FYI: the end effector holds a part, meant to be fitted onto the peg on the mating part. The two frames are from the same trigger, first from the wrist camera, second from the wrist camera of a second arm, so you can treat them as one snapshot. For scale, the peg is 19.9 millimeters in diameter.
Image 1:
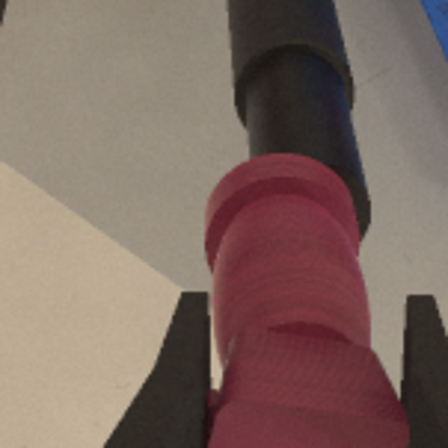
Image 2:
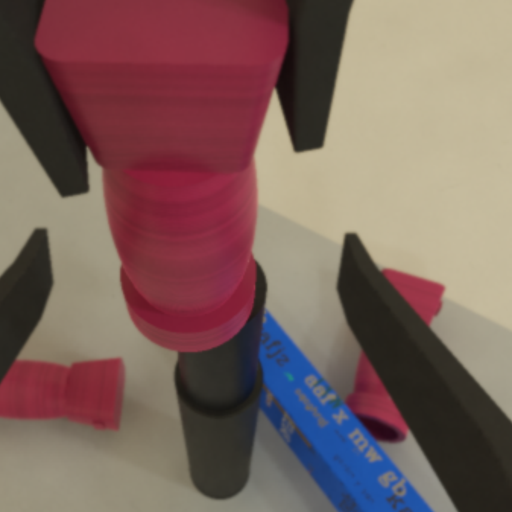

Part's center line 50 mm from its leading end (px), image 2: x=174, y=116
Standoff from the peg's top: 0.2 mm
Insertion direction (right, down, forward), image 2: [0.05, 0.50, 0.87]
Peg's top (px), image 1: x=313, y=215
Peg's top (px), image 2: x=217, y=286
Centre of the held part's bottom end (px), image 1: x=279, y=220
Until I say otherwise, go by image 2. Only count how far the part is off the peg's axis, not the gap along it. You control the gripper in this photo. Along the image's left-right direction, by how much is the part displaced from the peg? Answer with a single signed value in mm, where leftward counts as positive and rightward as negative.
+5.6 mm
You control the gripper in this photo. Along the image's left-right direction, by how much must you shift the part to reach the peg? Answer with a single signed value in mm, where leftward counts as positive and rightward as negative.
-5.6 mm
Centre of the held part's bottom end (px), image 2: x=189, y=293
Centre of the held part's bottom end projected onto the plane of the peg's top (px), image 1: x=279, y=220
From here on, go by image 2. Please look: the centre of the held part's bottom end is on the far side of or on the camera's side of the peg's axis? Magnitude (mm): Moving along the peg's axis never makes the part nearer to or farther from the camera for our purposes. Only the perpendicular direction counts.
Camera's side, 1.4 mm
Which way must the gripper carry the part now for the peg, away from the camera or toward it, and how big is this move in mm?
Away from the camera, 1.4 mm.
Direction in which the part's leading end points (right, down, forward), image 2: [0.05, 0.50, 0.87]
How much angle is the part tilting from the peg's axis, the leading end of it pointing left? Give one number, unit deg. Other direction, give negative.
0
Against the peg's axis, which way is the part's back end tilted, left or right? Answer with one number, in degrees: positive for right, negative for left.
0
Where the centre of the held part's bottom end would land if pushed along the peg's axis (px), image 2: x=189, y=293
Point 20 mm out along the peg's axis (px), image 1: x=322, y=275
